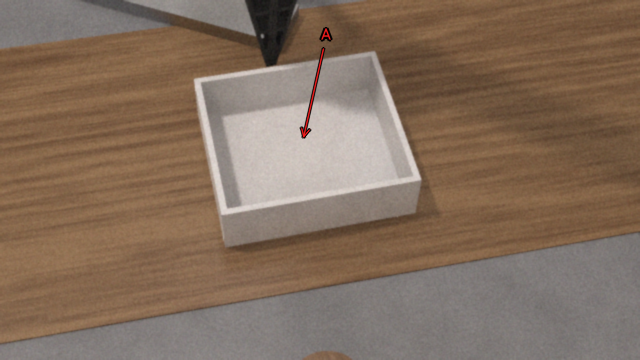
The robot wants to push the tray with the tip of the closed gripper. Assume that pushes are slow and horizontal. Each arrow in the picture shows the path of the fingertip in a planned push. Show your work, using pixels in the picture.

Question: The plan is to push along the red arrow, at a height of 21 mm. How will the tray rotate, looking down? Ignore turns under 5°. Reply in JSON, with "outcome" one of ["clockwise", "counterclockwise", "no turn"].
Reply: Center of mass: (303, 150)
Path: (323, 48) to (303, 136)
Looking along the push, its line passes 1 mm right of the center of mass.
That leaves almost no lever to turn it.
Answer: {"outcome": "no turn"}
